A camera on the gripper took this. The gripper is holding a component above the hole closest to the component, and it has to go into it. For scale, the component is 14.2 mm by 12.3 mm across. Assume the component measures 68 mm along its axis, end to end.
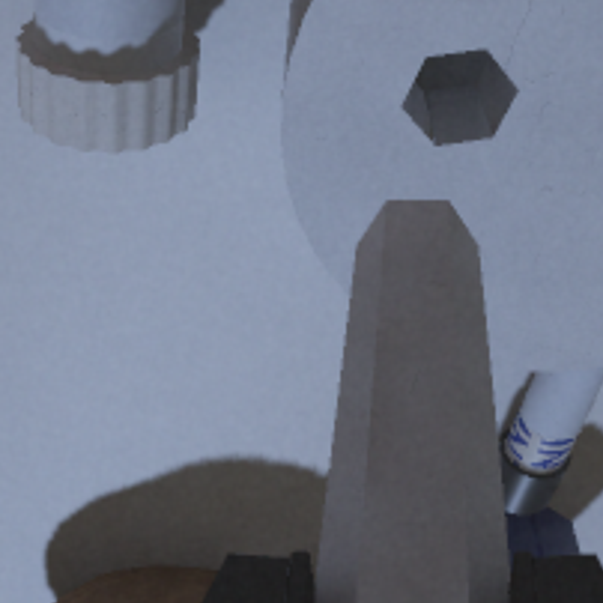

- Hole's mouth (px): (460, 98)
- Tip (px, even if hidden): (417, 242)
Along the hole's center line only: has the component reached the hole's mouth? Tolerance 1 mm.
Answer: No
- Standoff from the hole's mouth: 0.0208 m
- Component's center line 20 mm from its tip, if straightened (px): (437, 363)
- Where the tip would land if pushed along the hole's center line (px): (402, 148)
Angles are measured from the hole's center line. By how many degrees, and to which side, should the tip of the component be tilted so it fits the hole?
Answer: 5° to the left
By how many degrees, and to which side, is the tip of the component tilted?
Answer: 5° to the right
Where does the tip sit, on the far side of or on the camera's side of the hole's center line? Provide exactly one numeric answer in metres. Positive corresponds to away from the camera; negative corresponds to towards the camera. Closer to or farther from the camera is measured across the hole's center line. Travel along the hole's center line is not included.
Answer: 0.0058
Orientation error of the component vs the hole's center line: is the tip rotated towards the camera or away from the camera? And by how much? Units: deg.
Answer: 7 deg away
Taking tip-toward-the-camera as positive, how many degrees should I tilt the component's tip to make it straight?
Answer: 7 degrees
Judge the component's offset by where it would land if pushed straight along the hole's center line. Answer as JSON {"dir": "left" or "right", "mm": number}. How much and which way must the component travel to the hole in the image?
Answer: {"dir": "right", "mm": 9.1}
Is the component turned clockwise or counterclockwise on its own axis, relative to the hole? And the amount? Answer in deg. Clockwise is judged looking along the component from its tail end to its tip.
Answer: 6 deg clockwise
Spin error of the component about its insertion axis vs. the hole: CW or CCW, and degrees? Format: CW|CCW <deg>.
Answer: CW 6
